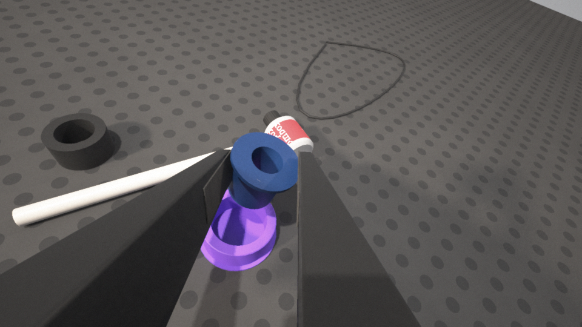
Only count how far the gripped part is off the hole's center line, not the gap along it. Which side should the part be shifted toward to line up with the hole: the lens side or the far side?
the lens side
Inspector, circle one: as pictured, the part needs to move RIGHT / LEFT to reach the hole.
Left
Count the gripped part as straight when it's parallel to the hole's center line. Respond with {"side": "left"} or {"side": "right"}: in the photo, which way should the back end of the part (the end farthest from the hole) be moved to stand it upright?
{"side": "left"}
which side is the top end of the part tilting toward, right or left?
right
